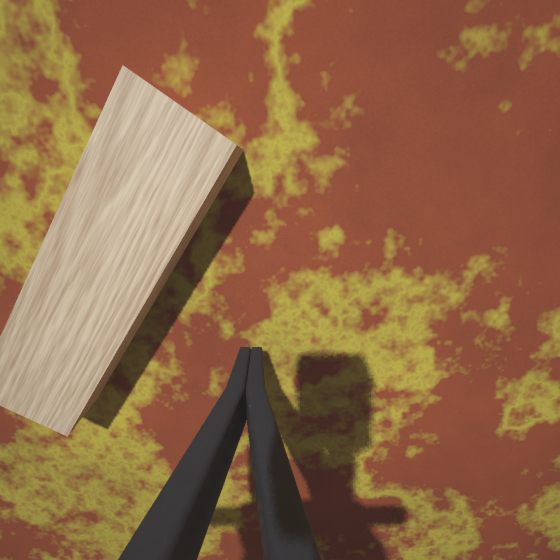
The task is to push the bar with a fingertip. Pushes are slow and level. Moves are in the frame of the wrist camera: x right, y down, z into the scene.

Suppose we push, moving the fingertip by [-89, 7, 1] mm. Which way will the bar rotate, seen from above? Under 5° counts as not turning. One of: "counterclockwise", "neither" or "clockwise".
clockwise

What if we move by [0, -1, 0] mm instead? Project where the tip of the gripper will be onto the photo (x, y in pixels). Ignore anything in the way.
[251, 362]
